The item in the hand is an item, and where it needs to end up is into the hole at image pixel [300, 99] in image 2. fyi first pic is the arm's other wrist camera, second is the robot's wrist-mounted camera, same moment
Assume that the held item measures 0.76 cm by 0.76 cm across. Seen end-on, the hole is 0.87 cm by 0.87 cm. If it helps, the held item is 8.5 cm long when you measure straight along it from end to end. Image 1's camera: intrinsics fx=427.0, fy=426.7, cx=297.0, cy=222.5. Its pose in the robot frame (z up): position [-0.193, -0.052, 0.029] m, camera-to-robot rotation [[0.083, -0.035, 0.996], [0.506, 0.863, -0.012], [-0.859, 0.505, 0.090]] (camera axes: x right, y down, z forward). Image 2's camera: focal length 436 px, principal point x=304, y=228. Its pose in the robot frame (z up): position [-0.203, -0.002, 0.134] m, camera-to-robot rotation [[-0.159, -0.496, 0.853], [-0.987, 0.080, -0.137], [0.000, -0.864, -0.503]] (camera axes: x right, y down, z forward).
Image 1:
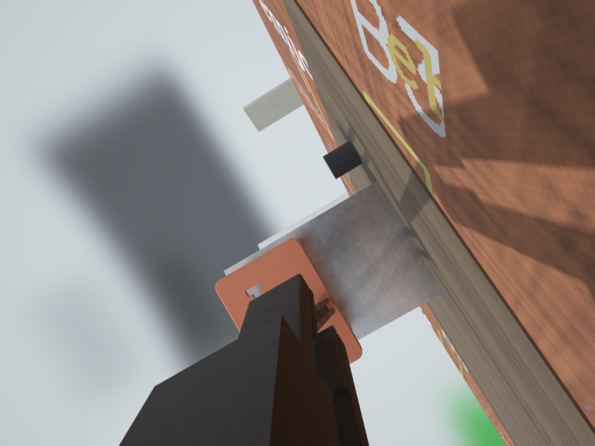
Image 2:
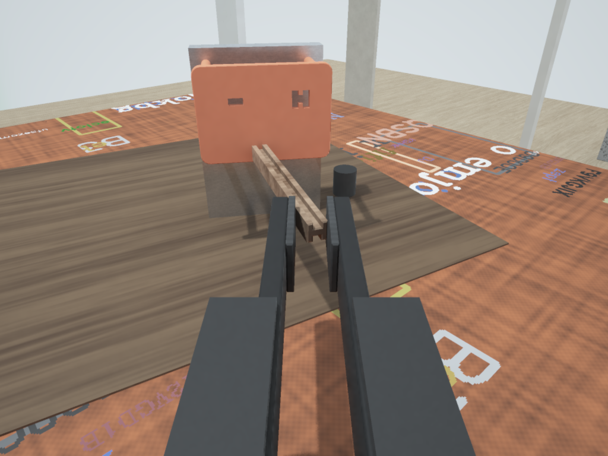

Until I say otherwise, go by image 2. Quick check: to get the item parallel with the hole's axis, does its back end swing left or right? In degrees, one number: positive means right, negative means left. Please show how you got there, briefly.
Leading end at x=259, y=151
50 mm back along its center line: x=288, y=191
If it were straight, that would be at x=268, y=194
The difference has a component of 19.6 px right
At about 2.43 px/mm, that's 19.6 / 2.43 = 8.1 mm
Its back end leans asin(8.1 / 50) = 9° that way, so its leading end points left
Answer: -9

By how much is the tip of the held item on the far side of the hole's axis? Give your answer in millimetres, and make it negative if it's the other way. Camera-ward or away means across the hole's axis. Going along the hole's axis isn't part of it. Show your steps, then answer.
Image 2: leading end at x=259, y=151, hole at x=300, y=99
Image 1: leading end at x=324, y=308, hole at x=256, y=294
Let g be the gap along the axis, d the offset away from image 2's camera, and s the offset to the right in image 2
s ≈ -28.4 mm
In image 2 it looks 10.0 mm out along the axis: 0.28 g + 0.93 d + 0.22 s = 10.0
In image 1 it looks -16.4 mm out along the axis: 0.27 g - 0.96 d = -16.4
Solving: g = 0.7 mm, d = 17.3 mm
Answer: 17.3

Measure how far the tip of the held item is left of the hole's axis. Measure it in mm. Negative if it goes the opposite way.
28.4
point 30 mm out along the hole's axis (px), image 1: x=243, y=309
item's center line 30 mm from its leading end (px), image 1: x=316, y=314
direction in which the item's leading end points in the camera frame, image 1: [0.17, 0.11, 0.98]
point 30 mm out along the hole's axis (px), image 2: x=311, y=116
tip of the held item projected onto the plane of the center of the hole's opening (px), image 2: x=259, y=151
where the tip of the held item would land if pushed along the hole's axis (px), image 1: x=324, y=307

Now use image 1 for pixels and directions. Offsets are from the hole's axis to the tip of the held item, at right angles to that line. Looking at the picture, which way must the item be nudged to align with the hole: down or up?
Up

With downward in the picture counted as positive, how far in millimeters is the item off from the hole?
+5.7 mm

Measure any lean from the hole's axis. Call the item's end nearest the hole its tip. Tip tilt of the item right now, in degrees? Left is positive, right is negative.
-5°

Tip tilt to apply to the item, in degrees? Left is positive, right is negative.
+5°
